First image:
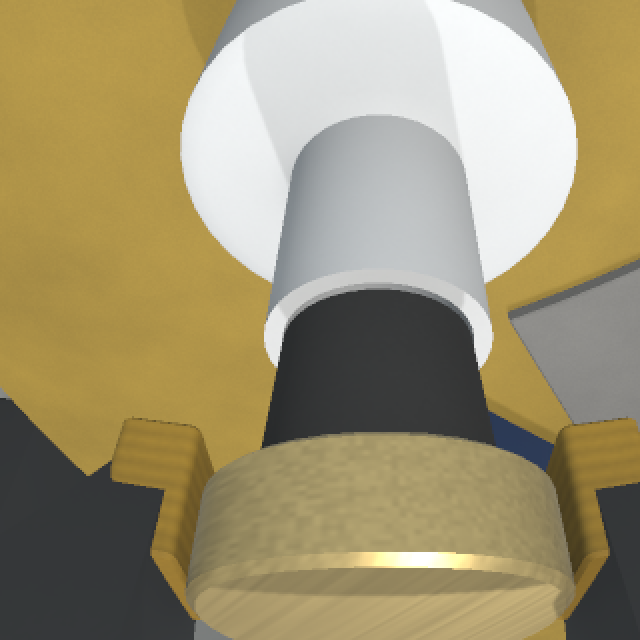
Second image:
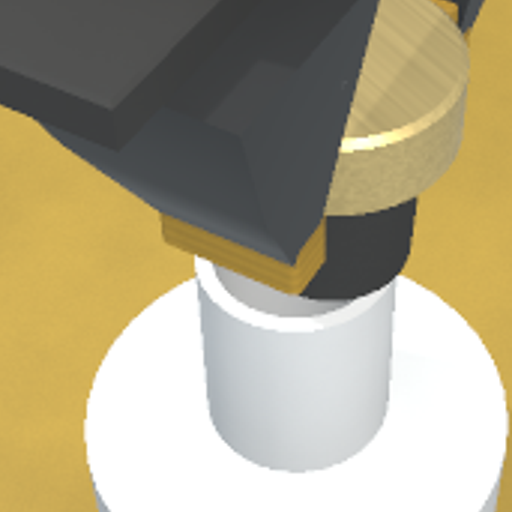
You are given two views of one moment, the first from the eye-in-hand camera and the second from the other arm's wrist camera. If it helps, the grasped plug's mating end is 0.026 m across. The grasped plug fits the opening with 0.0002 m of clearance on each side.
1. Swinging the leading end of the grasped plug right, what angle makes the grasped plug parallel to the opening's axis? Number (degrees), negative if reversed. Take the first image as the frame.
1
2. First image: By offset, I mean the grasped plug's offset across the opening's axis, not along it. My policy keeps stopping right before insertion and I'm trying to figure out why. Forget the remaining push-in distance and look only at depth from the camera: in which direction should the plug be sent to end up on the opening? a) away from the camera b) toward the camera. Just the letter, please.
a
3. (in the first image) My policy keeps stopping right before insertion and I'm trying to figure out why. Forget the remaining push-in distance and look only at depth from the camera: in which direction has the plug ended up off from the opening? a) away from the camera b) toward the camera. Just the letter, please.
b
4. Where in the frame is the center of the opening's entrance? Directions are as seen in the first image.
[378, 346]
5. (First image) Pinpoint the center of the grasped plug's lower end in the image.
[377, 351]
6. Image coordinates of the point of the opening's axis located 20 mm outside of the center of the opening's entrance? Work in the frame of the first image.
[378, 465]
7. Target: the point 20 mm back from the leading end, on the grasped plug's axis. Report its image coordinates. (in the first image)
[379, 482]
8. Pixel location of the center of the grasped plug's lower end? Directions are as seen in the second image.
[332, 240]
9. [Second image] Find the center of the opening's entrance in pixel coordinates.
[296, 252]
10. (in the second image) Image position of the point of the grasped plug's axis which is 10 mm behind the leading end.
[332, 194]
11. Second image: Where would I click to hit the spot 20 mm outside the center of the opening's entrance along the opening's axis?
[295, 160]
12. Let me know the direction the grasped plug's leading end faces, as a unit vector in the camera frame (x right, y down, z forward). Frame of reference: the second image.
[-0.05, 0.68, 0.73]
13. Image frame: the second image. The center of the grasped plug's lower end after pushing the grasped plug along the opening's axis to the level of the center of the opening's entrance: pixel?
[331, 266]
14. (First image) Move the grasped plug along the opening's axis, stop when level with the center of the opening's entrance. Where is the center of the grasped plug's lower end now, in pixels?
[377, 318]
